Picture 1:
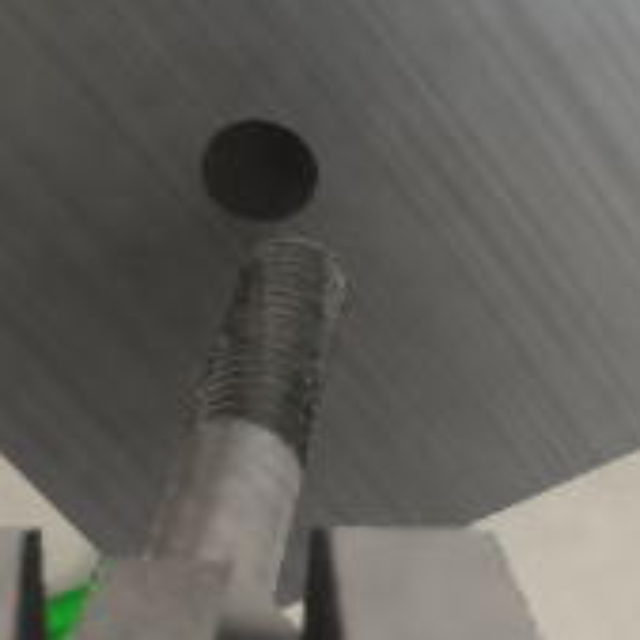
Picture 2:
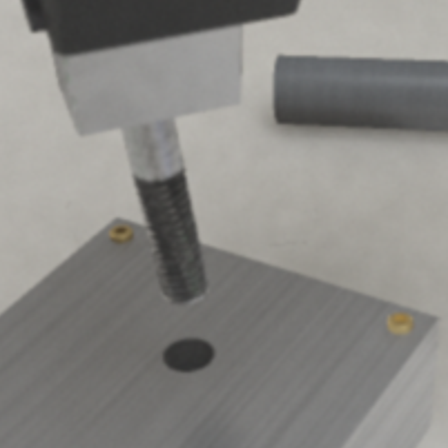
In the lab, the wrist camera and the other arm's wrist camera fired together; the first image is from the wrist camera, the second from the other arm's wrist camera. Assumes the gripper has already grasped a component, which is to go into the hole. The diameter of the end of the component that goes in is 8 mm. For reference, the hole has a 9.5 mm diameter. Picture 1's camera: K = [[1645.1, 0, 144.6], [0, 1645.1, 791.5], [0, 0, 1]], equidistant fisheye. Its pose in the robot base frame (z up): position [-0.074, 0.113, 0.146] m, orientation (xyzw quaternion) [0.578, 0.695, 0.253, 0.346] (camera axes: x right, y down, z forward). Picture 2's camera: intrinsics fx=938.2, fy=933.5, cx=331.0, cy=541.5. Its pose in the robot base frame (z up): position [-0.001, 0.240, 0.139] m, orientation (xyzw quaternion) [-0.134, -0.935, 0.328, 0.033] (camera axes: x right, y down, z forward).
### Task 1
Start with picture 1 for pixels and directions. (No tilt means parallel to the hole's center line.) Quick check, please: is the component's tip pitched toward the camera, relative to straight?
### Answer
Yes

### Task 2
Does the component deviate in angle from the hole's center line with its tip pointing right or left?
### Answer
Right

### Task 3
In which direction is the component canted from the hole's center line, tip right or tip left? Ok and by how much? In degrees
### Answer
Right, 2°

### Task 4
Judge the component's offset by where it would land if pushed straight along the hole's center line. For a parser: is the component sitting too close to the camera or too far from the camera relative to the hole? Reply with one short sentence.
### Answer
It is too close to the camera.

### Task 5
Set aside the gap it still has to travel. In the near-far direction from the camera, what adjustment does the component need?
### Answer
Move it farther from the camera.
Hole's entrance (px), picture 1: [259, 171]
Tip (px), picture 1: [295, 280]
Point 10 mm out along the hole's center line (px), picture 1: [241, 232]
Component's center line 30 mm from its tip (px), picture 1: [212, 559]
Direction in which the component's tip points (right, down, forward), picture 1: [0.23, -0.77, 0.60]
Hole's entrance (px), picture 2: [188, 354]
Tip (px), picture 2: [185, 291]
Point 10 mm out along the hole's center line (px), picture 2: [180, 309]
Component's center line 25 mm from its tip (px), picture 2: [152, 144]
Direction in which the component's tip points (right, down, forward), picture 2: [0.07, 0.64, 0.77]
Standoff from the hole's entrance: 17 mm
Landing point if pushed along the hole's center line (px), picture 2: [199, 370]
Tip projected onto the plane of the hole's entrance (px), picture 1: [320, 172]

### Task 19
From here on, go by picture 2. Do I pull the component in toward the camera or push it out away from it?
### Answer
Push it out away from the camera, 5 mm.

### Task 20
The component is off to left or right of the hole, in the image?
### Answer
Right

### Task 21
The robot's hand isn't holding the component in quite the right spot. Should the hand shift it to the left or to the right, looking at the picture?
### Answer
It should shift it to the left.
